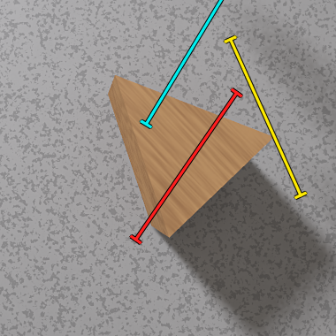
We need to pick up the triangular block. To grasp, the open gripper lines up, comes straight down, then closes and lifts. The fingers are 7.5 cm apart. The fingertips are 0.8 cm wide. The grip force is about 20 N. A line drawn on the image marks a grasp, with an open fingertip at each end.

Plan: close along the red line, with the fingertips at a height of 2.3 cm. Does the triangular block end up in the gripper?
Yes.
